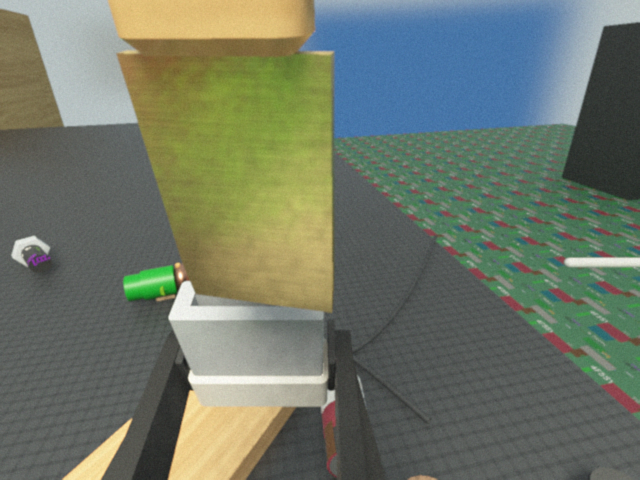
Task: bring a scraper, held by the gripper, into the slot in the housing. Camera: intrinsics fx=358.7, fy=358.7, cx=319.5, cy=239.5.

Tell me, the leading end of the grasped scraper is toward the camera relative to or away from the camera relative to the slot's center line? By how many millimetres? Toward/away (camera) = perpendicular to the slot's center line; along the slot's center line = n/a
17.6 mm toward
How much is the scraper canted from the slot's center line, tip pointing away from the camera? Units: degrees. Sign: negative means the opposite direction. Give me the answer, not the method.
-5
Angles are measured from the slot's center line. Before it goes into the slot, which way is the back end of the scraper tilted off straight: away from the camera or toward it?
The back end is tilted 5° away from the camera.
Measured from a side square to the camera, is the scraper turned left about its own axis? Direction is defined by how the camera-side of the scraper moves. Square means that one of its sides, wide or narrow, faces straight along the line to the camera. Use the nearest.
Yes
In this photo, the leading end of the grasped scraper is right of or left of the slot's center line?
Right
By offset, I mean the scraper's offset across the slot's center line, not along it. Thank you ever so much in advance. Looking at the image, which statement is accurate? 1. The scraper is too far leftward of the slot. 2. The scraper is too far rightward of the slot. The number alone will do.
2
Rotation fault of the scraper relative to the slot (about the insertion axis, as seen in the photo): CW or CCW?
CW
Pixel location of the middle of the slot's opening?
x=249, y=299
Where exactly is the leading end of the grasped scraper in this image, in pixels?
x=262, y=301
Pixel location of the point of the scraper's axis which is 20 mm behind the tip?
x=246, y=207
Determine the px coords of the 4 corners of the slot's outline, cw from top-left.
x=194, y=293, x=307, y=293, x=306, y=306, x=189, y=306
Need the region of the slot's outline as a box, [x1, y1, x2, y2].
[189, 293, 307, 306]
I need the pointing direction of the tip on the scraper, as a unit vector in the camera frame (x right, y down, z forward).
[0.02, 0.82, 0.58]
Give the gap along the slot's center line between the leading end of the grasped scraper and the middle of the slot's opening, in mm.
18.7
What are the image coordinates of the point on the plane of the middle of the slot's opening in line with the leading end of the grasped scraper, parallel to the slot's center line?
x=270, y=357
